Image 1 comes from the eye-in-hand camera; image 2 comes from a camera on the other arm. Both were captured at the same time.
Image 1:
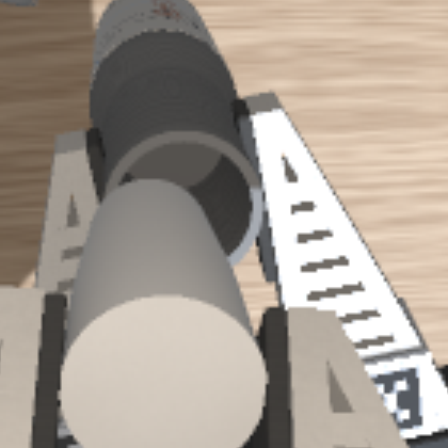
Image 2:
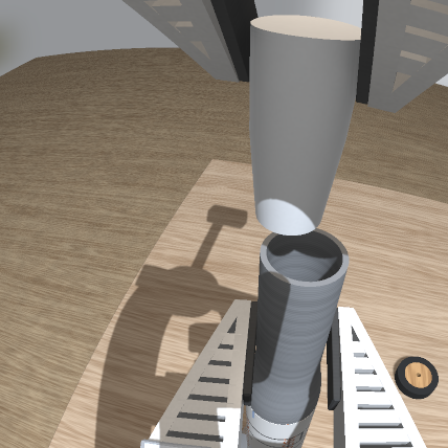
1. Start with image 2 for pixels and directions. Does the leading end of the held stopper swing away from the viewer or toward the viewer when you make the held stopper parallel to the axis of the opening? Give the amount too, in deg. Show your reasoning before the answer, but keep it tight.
If it were straight, the held stopper would be seen about 54° from end-on
It's seen about 51° from end-on
Its rear end leans 54 - 51 = 3° toward the viewer, so its leading end points away from the viewer
So: toward, 3 deg
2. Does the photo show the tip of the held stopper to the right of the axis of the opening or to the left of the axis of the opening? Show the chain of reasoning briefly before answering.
Leading end at (288, 213), opening at (304, 253)
Gap along the axis ≈ 10.8 mm
Pushed straight in, it lands at (284, 249)
Its miss has a component of 20.4 px to the left
Scale that way ≈ 4.23 px/mm
Offset = 20.4 / 4.23 = 4.8 mm
So: left
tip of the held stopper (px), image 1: (149, 234)
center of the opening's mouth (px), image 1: (183, 208)
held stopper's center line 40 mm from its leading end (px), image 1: (163, 387)
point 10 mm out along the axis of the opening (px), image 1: (188, 232)
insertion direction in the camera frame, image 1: [0.01, -0.35, 0.94]
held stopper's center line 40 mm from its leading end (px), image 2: (309, 29)
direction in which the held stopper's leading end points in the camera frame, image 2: [-0.09, 0.61, 0.79]
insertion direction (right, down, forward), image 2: [-0.09, 0.65, 0.76]
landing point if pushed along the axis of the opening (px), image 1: (146, 209)
